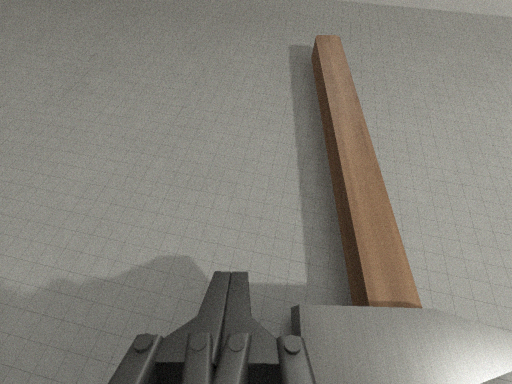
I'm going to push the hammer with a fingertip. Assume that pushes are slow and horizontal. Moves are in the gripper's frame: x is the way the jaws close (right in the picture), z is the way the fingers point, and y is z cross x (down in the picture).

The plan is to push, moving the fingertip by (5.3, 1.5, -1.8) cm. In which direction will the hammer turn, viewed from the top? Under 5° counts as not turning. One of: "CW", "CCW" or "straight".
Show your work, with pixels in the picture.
The push goes from (231, 292) to (370, 363).
In the picture, it goes mostly right.
The center of mass is at (379, 298). Projected to the push's height, it's at (383, 297).
The push's line passes below the center of mass.
Pushing right, below the center of mass, turns it counterclockwise.
Answer: CCW
